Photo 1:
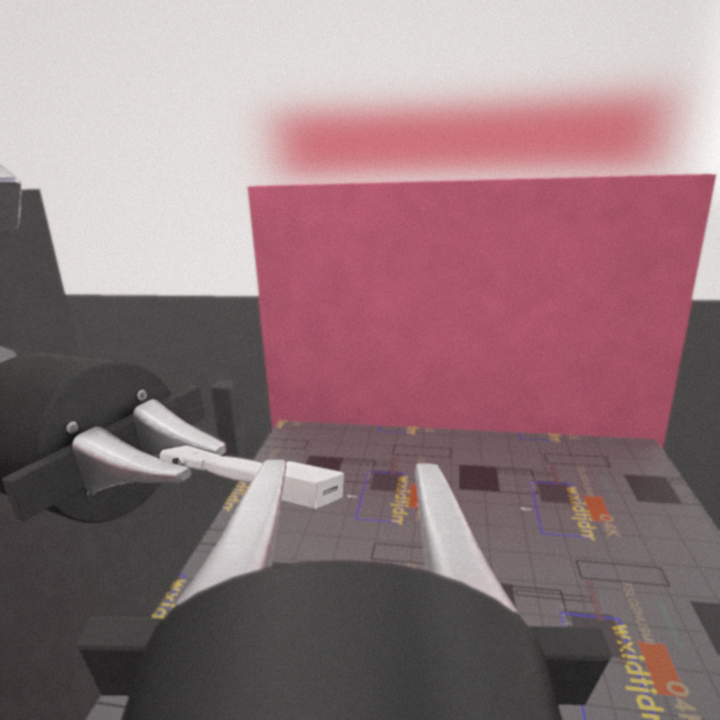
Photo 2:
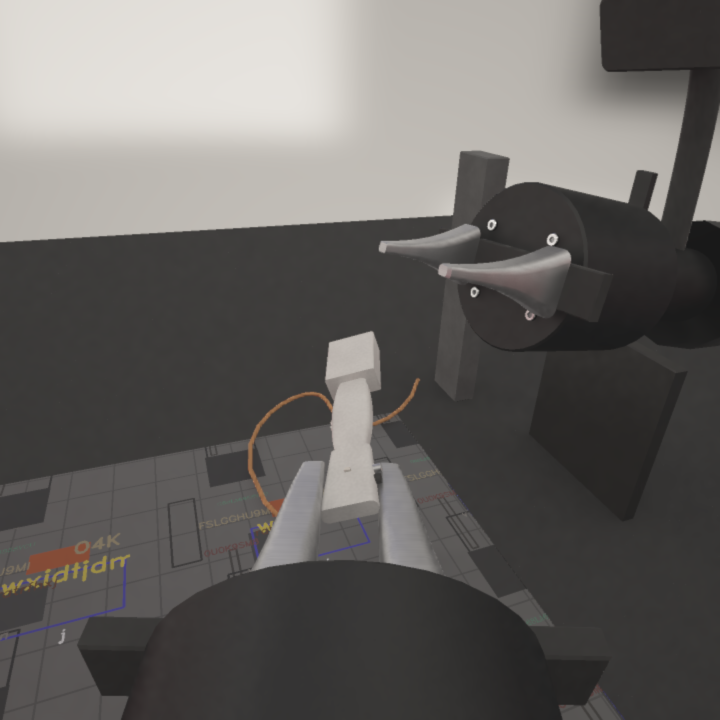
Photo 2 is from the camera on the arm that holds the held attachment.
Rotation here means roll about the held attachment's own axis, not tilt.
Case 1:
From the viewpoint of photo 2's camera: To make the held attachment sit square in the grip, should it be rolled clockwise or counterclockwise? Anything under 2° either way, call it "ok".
clockwise
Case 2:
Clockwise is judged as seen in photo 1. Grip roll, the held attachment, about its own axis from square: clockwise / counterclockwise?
clockwise
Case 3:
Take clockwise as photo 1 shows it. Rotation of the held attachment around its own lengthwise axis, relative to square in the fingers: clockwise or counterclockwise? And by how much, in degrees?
clockwise, 19°
